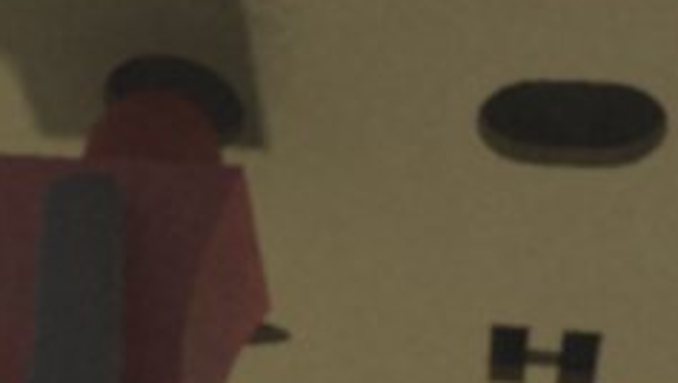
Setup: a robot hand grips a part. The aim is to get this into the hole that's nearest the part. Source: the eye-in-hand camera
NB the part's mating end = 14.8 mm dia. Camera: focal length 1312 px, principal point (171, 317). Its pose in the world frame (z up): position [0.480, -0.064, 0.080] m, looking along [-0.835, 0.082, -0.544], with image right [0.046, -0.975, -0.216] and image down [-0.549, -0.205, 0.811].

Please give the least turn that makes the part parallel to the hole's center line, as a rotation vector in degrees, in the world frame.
[-1, 2, 0]

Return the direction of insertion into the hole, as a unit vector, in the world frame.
[0.00, 0.00, -1.00]

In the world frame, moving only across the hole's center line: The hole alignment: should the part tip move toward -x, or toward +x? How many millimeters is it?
+x, 1.7 mm

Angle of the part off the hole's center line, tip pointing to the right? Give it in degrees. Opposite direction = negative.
-1

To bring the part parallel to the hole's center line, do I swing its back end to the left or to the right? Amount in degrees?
Left, 1°

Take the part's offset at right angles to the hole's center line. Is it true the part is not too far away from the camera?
No

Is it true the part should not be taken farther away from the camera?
Yes
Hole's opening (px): (173, 107)
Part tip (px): (162, 125)
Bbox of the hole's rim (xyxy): [103, 54, 244, 156]
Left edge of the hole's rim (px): (103, 86)
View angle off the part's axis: 51°
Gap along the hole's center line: 1.4 mm
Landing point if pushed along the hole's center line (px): (165, 116)
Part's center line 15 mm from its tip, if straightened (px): (130, 234)
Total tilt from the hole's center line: 2°
